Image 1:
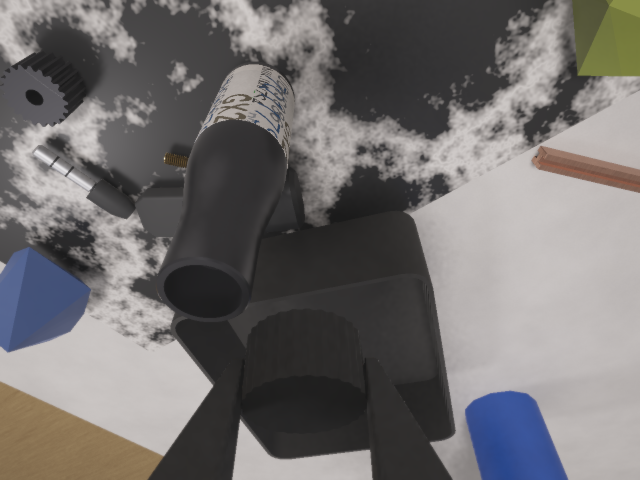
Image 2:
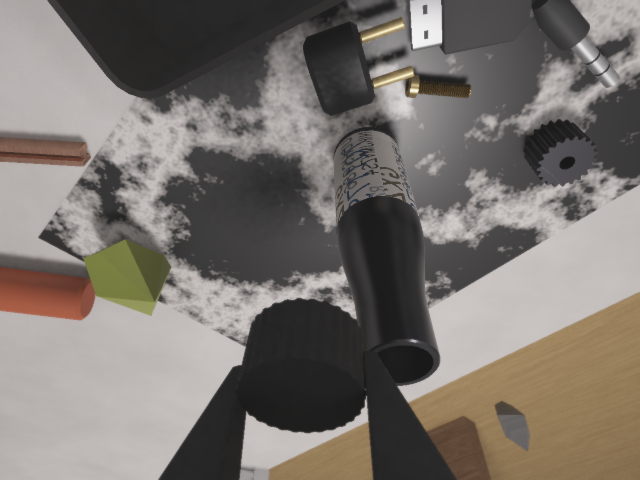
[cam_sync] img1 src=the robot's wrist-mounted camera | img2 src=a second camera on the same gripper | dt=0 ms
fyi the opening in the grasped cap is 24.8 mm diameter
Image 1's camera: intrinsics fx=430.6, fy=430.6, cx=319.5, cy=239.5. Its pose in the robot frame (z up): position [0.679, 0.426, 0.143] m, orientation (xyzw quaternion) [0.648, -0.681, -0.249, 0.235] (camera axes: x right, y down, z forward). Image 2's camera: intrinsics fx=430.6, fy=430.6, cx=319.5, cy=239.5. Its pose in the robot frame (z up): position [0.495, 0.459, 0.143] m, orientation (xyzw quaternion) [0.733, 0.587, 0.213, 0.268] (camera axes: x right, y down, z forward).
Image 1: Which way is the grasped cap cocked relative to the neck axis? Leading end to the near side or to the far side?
Near side

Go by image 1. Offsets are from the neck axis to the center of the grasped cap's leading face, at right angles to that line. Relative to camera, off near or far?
Far

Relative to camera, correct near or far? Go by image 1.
Near

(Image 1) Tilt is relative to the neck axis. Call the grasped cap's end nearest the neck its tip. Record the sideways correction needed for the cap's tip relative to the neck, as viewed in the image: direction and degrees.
Right, 3°

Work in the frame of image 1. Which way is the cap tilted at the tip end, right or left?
Left
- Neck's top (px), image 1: [203, 293]
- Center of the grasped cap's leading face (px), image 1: [304, 343]
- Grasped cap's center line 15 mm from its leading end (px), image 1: [304, 397]
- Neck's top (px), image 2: [400, 365]
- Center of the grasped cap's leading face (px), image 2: [306, 338]
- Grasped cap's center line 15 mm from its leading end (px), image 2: [301, 389]
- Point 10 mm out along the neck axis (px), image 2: [405, 397]
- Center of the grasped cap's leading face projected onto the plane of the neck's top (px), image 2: [306, 335]
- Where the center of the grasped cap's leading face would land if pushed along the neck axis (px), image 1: [304, 339]

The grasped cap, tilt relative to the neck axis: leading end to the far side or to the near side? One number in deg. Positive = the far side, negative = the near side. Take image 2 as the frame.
3

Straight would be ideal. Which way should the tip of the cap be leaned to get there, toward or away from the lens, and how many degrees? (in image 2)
Toward the lens, 3°
